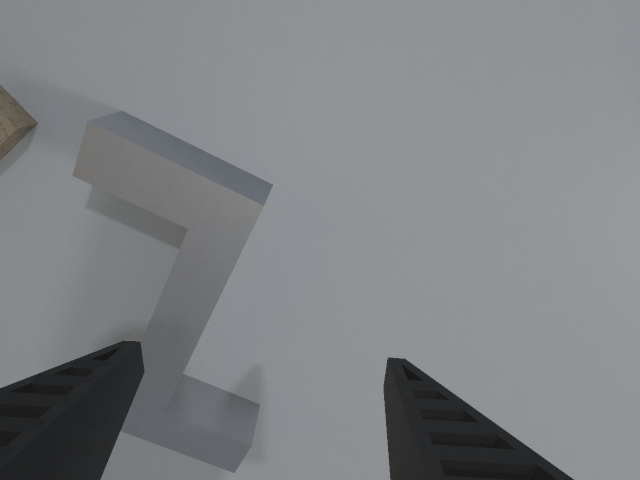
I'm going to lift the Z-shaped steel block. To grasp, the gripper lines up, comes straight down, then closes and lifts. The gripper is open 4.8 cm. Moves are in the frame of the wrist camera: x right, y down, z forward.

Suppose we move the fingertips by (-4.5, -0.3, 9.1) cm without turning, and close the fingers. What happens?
It swings in the fingers, since they grip too far from its center of mass.

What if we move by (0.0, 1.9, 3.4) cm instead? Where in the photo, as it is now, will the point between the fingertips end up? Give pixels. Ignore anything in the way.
(279, 398)

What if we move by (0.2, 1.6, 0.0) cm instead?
(275, 446)
